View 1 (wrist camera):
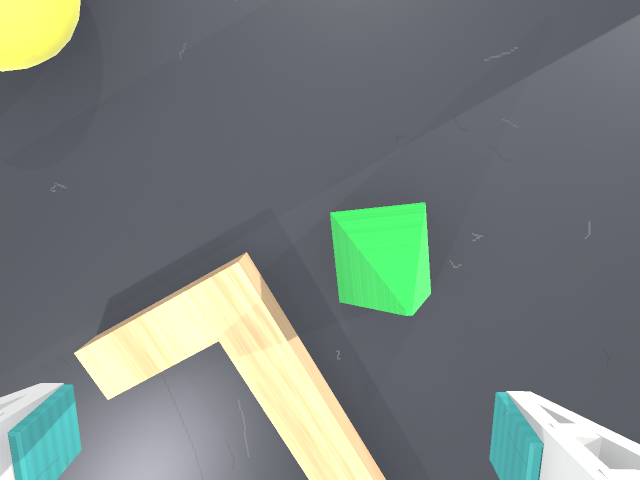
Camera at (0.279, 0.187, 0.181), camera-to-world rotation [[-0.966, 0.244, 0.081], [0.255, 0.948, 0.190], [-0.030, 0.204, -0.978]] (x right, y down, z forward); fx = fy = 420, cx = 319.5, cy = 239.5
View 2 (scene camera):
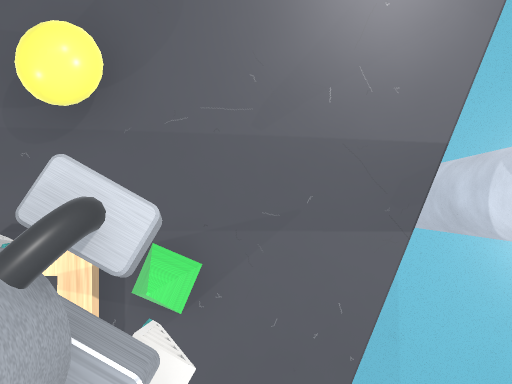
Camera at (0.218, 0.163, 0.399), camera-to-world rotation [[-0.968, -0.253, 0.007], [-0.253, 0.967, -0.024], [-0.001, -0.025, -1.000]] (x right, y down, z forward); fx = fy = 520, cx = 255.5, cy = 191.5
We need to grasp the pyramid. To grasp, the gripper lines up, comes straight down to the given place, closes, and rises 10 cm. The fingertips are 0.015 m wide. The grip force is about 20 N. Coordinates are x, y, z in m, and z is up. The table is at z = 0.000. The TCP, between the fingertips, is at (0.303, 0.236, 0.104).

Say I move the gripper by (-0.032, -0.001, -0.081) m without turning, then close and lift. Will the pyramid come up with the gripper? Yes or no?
Yes

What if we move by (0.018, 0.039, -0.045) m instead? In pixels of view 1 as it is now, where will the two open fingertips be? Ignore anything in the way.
(152, 446) and (408, 452)

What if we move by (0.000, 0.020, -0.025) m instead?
(158, 425) and (471, 432)

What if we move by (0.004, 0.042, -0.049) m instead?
(196, 437) and (447, 442)

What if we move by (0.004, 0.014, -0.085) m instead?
(204, 322) and (411, 325)
